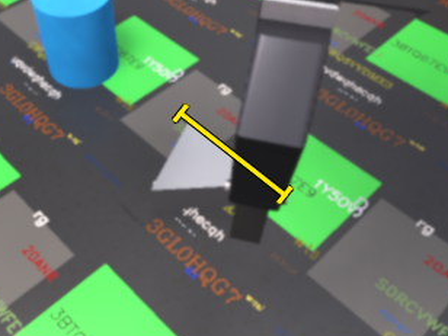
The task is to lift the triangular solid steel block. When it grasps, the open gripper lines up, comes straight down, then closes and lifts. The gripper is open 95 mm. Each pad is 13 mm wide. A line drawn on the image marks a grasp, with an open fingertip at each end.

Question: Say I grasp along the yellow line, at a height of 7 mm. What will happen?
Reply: The fingers miss it, and close on air.
